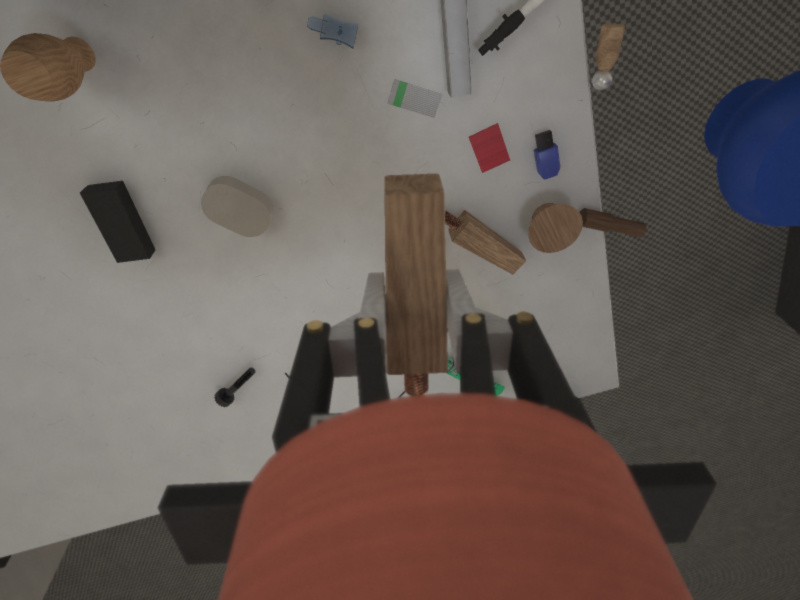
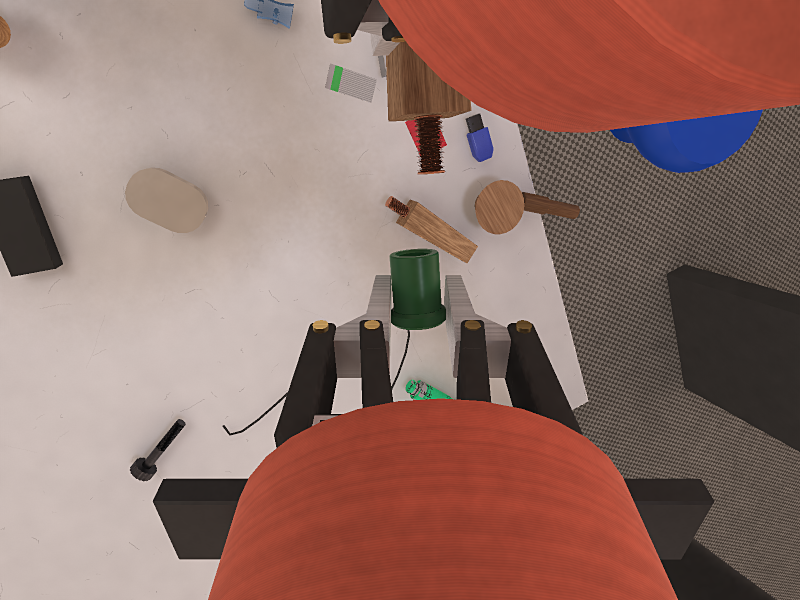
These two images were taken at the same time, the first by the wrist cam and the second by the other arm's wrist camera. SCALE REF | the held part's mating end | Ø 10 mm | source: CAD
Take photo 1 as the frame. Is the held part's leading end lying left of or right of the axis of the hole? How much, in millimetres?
9 mm right

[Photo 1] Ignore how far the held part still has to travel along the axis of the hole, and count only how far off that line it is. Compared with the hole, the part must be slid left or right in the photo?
Left

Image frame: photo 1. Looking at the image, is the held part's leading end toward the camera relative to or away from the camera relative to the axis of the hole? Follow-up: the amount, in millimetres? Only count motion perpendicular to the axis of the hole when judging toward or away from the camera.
5 mm away

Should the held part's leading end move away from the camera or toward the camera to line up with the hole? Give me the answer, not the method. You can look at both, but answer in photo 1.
Toward
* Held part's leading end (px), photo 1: (416, 389)
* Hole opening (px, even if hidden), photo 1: (395, 441)
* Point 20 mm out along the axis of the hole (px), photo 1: (393, 408)
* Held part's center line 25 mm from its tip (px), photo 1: (415, 340)
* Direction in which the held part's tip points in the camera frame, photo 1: [0.03, 0.83, 0.55]
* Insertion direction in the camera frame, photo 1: [0.03, 0.83, 0.55]
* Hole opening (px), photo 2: (413, 252)
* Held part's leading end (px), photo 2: (431, 173)
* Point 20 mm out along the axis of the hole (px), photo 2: (409, 193)
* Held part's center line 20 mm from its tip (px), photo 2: (427, 111)
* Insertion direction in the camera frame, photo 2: [0.08, 0.96, 0.27]
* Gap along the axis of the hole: 26 mm
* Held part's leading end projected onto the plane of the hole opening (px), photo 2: (435, 247)
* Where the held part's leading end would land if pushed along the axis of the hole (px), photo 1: (417, 432)

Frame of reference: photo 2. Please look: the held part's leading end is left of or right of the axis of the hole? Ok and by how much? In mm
8 mm right

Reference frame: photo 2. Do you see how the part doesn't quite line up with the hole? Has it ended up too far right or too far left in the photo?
It's ended up too far right.

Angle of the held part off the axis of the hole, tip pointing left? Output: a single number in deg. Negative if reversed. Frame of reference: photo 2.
0.0
